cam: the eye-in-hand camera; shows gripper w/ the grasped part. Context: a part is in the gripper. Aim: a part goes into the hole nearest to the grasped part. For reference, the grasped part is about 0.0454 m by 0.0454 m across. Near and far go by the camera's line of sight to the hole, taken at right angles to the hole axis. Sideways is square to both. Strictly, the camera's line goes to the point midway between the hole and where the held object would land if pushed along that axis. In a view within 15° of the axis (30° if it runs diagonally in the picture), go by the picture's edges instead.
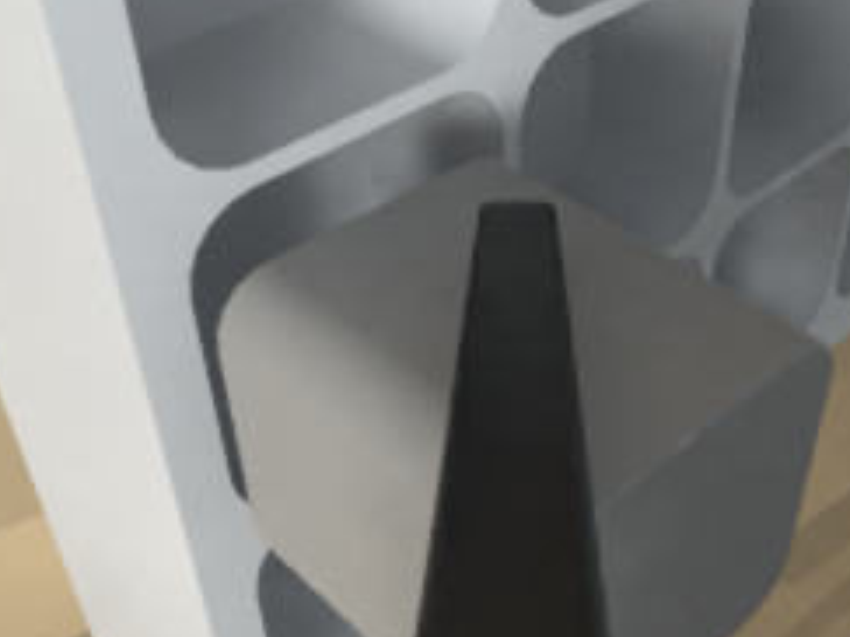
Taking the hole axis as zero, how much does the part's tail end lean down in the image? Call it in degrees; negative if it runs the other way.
1

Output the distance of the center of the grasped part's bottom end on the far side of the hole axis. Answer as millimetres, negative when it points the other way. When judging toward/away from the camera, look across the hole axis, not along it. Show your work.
Leading end at x=385, y=355, hole at x=370, y=305
Gap along the axis ≈ 7.2 mm
Pushed straight in, it lands at x=348, y=330
Its miss has a component of 3.9 px towards the camera
Scale that way ≈ 4.83 px/mm
Offset = 3.9 / 4.83 = 0.8 mm
Final answer: -0.8

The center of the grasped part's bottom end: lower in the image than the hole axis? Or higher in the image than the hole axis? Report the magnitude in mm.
lower, 4.4 mm

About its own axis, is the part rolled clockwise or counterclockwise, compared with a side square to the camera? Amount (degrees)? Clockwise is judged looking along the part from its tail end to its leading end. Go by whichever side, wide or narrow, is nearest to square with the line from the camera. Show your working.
Across its leading end, its midline runs from x=235, y=443 to x=512, y=281
Square to the camera, that would run from x=277, y=499 to x=490, y=214
So it's rolled about 35° clockwise
Final answer: clockwise, 35°

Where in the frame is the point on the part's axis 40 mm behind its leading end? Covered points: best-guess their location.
x=616, y=526

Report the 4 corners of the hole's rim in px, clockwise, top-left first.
x=174, y=224, x=503, y=67, x=504, y=359, x=242, y=534

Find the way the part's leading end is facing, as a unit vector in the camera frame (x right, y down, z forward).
[-0.71, -0.48, 0.52]

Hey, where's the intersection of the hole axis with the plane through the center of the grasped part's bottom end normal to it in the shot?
x=407, y=329

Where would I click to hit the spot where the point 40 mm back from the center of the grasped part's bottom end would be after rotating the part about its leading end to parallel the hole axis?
x=623, y=520
